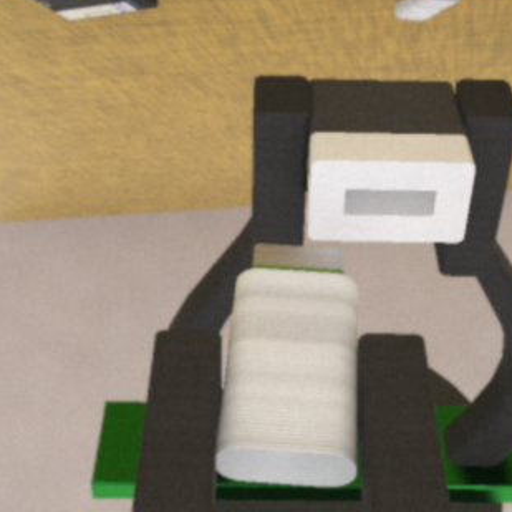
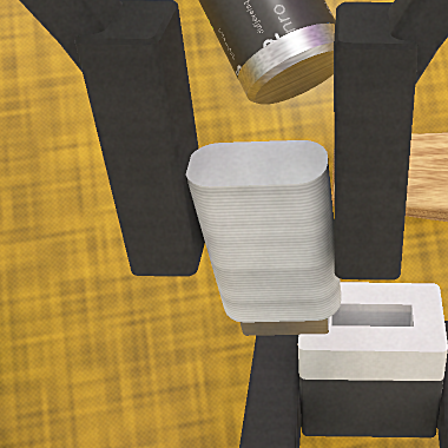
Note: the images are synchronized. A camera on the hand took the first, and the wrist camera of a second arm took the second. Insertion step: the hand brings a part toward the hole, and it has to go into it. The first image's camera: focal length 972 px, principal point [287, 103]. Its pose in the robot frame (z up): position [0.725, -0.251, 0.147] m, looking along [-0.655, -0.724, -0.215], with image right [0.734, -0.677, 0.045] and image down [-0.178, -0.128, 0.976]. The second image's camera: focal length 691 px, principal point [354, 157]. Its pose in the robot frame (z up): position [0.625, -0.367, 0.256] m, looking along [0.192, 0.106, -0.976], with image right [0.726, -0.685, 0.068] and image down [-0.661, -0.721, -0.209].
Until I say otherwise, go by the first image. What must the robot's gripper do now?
Swing the part's back end 5° right and 7° toward the camera, pivoting on its tip. Shift the part 15.0 mm right and 5.1 mm toward the camera. Then push it straight in.

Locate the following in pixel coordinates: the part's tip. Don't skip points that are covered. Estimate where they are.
[299, 255]

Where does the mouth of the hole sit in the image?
[389, 202]

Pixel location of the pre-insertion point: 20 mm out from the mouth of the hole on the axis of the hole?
[403, 292]

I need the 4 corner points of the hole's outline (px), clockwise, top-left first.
[345, 188], [437, 190], [433, 216], [343, 214]

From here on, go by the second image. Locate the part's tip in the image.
[287, 323]

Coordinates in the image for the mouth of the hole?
[372, 314]

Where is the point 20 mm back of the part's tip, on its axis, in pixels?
[272, 242]

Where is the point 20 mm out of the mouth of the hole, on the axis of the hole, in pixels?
[376, 227]

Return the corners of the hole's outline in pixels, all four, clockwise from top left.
[331, 303], [412, 304], [414, 326], [331, 325]

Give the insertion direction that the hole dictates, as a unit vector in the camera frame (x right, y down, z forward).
[-0.02, 0.83, 0.56]

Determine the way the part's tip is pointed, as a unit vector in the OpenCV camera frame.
[0.05, 0.75, 0.66]

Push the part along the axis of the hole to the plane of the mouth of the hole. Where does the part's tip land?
[288, 344]

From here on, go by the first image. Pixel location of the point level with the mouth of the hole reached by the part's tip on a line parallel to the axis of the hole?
[298, 234]

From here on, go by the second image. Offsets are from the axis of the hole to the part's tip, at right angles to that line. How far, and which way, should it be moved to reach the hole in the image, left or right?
14.5 mm right

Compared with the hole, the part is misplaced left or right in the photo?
Left
